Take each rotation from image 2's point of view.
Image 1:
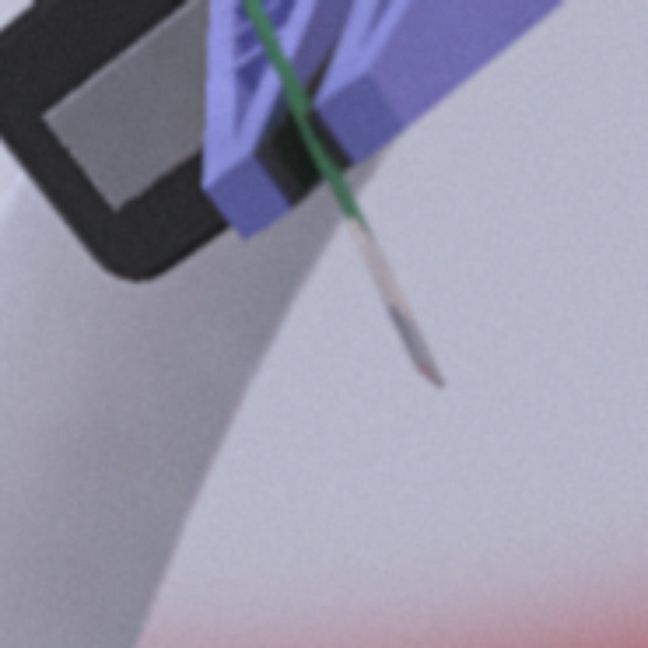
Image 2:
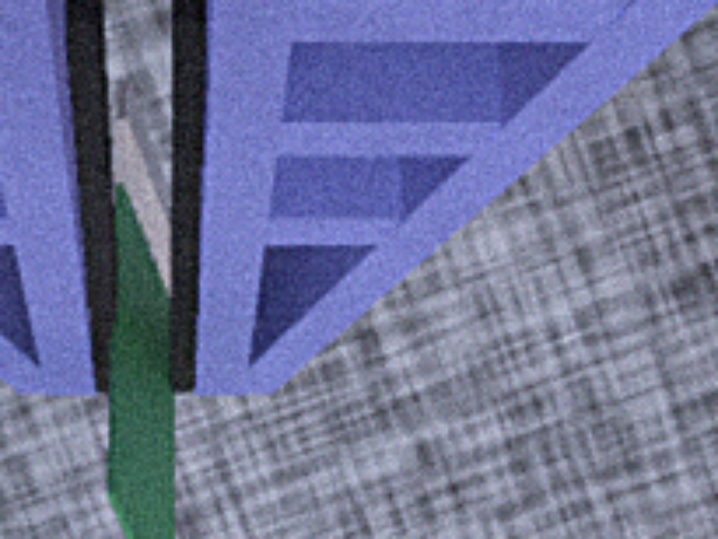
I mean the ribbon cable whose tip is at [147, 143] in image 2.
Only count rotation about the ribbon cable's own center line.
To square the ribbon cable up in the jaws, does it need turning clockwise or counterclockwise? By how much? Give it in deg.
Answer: Clockwise, 18 deg

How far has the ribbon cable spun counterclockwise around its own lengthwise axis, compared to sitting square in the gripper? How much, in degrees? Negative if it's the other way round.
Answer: +18
